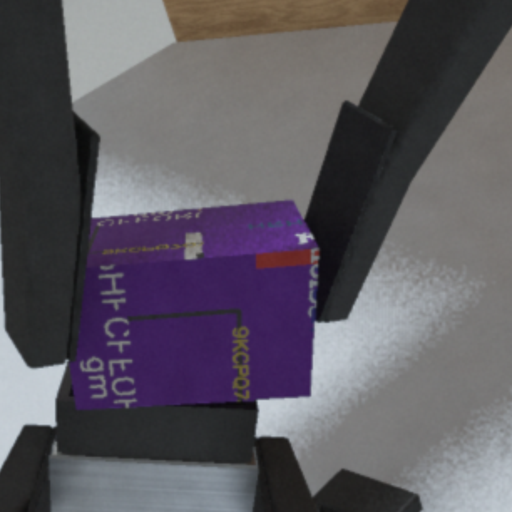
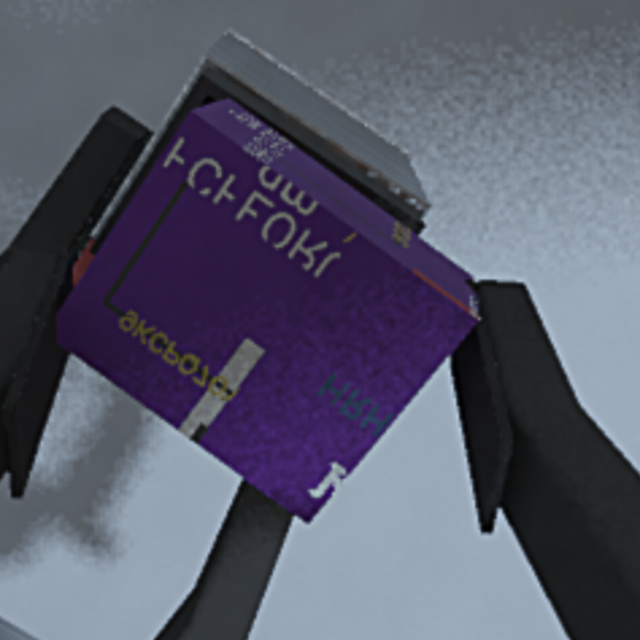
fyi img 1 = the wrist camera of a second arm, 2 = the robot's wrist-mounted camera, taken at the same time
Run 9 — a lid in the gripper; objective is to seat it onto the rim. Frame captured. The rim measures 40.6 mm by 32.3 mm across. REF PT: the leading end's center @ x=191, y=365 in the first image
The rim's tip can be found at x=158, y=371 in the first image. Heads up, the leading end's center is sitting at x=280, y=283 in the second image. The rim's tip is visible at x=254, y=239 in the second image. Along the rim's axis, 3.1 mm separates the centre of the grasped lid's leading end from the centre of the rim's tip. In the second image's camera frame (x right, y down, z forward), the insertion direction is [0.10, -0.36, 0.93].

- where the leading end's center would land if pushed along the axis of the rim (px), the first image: x=190, y=378
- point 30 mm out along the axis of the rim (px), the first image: x=166, y=227
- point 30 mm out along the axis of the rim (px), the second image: x=243, y=293

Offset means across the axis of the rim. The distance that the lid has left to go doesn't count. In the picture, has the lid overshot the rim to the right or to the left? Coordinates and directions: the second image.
It has overshot to the right.

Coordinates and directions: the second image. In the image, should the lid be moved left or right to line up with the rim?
Left

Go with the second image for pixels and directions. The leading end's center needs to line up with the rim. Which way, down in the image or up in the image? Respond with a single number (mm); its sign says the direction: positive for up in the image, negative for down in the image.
6.1

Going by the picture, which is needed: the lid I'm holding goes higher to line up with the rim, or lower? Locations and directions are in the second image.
higher
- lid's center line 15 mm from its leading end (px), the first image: x=187, y=295
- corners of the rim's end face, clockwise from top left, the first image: x=74, y=339, x=246, y=347, x=259, y=410, x=54, y=400
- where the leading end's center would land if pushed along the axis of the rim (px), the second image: x=280, y=278

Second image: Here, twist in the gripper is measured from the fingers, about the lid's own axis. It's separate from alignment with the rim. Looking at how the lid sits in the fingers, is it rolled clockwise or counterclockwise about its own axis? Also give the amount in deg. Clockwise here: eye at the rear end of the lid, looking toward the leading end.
31° clockwise
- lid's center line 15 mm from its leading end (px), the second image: x=265, y=306
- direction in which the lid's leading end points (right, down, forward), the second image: [0.21, -0.30, 0.93]

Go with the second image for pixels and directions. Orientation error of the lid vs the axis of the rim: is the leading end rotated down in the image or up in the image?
down

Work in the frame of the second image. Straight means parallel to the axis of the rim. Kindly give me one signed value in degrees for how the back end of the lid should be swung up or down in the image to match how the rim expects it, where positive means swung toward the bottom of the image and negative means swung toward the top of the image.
+3°

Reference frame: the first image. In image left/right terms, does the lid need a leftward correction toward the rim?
Yes

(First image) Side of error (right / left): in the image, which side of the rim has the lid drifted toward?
Right
